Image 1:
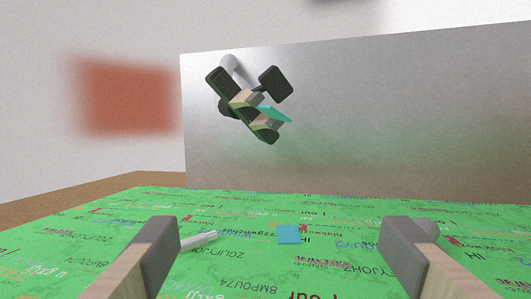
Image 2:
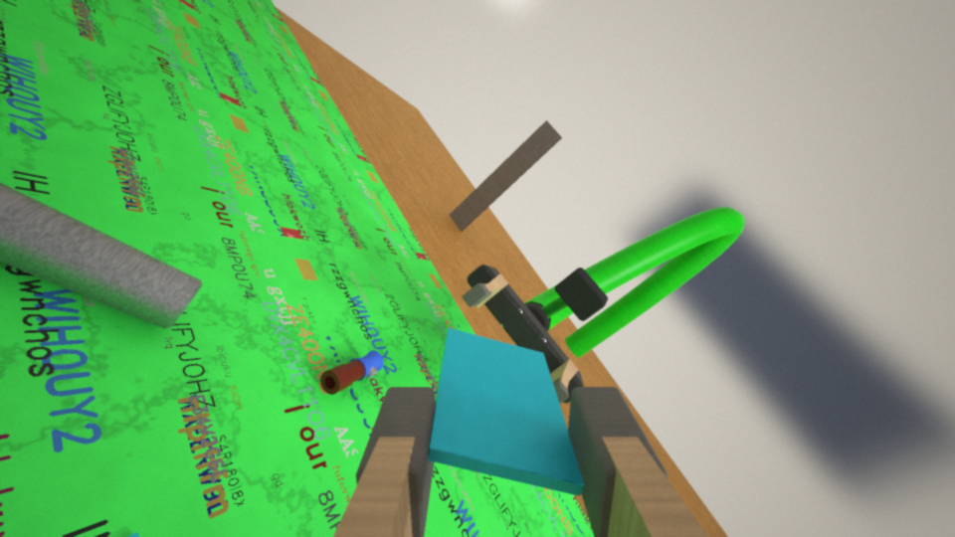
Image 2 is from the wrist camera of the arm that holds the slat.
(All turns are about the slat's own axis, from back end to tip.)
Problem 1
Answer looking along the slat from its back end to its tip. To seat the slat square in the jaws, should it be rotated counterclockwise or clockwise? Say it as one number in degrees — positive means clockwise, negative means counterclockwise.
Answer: -16
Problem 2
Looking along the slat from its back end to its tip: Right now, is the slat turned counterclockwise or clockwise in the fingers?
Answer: Clockwise
